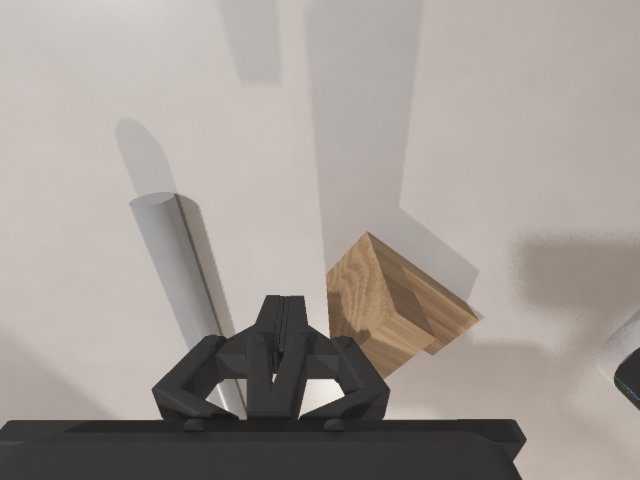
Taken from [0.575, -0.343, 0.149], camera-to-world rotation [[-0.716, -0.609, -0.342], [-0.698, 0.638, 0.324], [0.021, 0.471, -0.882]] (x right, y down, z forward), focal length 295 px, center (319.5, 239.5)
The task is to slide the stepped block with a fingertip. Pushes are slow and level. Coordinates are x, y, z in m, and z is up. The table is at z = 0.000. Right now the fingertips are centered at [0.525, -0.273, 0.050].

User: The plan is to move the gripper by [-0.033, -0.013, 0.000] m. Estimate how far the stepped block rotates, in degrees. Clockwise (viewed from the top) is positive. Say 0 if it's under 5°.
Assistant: 0

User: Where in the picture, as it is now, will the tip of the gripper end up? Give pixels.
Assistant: [359, 328]

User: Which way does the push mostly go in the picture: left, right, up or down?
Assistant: right

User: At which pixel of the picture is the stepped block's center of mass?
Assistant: [390, 302]
